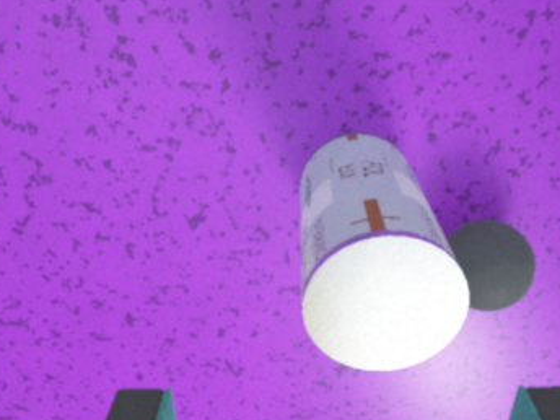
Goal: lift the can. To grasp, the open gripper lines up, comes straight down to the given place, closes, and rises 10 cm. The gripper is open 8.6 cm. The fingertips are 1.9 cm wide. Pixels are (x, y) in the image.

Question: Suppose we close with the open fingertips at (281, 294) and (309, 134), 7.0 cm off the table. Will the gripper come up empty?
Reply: Yes
